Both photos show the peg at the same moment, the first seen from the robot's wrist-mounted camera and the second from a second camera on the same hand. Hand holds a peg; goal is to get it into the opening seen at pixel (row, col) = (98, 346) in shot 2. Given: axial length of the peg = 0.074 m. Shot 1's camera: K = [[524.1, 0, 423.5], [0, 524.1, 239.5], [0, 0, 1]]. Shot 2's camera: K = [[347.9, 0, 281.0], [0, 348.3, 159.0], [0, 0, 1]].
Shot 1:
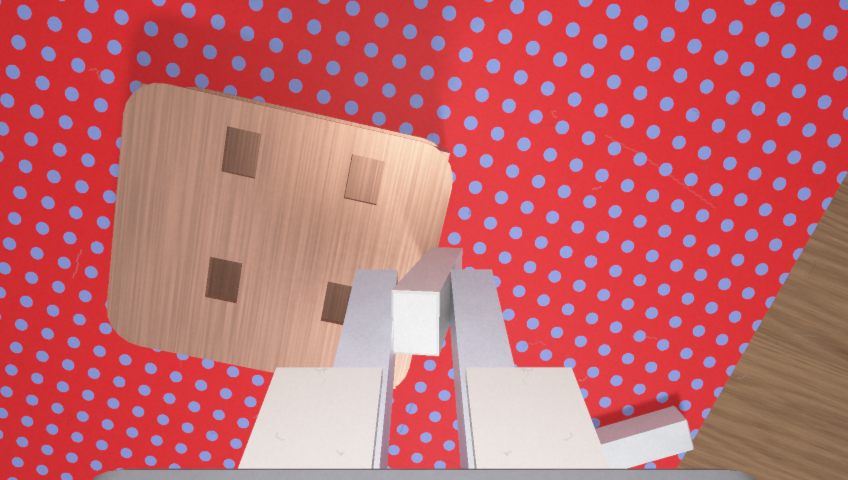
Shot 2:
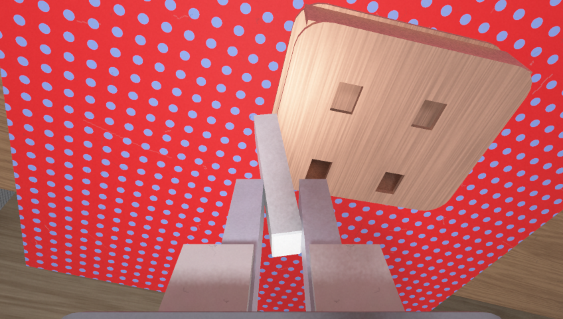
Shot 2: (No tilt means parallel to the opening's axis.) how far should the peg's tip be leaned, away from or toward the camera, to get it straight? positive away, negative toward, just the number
+7°

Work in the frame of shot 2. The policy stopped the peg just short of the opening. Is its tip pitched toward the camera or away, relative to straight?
Its tip is pitched toward the camera.

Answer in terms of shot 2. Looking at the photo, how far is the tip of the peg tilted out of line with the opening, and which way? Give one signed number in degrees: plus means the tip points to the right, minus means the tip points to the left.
-8°

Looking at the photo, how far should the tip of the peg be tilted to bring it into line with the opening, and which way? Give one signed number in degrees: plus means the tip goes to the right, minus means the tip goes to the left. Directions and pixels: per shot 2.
8°

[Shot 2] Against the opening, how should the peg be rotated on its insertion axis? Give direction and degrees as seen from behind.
Clockwise 13°

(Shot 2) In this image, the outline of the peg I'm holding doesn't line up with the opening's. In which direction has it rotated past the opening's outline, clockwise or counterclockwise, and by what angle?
Counterclockwise, 13°.

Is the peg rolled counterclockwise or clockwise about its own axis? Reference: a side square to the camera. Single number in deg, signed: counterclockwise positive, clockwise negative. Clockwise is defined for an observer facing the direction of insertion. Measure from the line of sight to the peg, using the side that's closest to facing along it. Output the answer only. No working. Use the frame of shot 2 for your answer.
-7

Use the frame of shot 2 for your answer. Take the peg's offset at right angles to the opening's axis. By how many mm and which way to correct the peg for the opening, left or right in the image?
43.7 mm right

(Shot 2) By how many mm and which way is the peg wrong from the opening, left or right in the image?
43.7 mm left

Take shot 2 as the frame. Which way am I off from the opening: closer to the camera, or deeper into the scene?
Deeper into the scene.

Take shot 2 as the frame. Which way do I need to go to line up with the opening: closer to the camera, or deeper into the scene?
Closer to the camera.
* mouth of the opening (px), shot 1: (339, 304)
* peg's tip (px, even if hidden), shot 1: (446, 268)
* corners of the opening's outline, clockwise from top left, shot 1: (327, 281), (359, 288), (351, 327), (320, 320)
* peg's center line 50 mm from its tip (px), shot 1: (428, 299)
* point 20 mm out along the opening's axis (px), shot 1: (331, 324)
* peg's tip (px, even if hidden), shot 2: (265, 125)
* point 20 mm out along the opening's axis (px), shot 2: (352, 119)
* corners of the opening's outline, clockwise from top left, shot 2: (339, 81), (363, 86), (352, 114), (329, 110)
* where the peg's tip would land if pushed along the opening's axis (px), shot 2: (265, 123)
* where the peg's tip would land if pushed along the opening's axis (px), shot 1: (446, 266)

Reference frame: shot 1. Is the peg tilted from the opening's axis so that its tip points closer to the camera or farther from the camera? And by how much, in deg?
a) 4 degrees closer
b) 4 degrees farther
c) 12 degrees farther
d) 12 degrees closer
b

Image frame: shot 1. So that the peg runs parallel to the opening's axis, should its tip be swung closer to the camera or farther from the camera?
closer

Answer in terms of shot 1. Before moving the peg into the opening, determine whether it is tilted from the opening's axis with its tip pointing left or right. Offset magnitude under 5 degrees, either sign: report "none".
right

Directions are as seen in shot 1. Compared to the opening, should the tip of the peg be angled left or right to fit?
Left.
